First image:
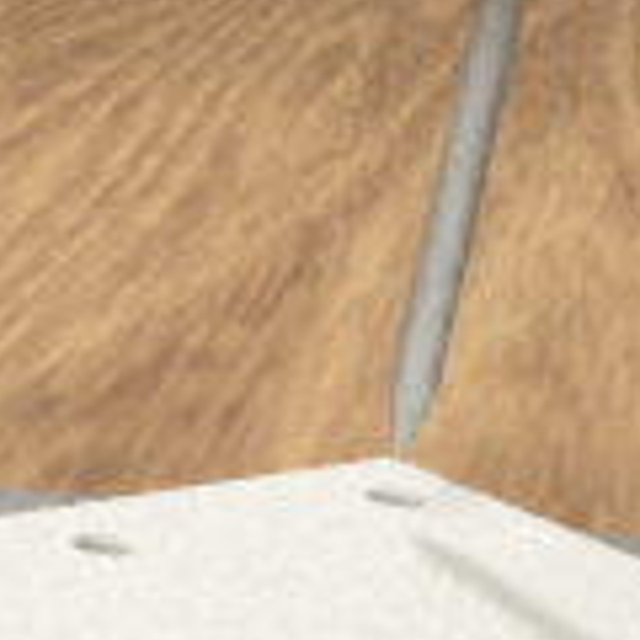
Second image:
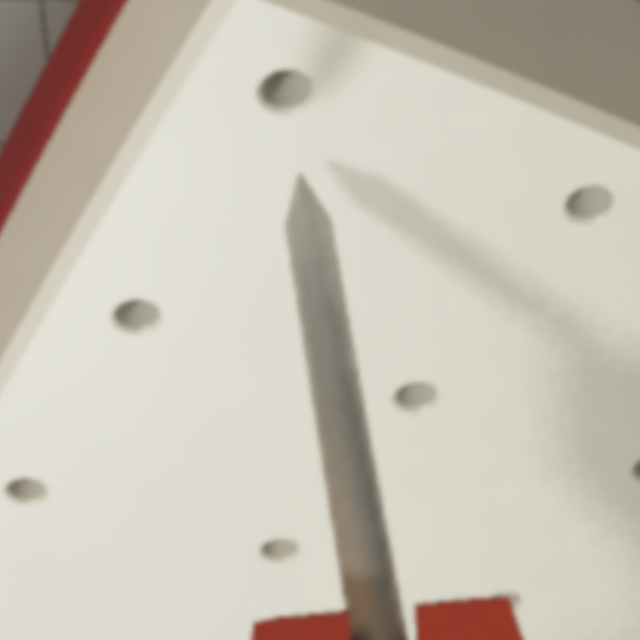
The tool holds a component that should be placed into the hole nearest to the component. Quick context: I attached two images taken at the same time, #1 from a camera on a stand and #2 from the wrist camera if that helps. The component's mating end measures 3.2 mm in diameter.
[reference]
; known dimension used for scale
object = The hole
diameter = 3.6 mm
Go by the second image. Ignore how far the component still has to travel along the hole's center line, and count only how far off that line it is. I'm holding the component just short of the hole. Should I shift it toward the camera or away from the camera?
I should shift it toward the camera.
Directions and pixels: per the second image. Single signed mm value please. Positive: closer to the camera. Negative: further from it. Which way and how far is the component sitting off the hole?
-4.4
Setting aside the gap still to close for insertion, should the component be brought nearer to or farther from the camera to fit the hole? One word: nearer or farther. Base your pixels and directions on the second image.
nearer
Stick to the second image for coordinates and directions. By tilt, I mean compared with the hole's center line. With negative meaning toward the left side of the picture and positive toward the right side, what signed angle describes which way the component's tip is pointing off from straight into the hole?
-4°
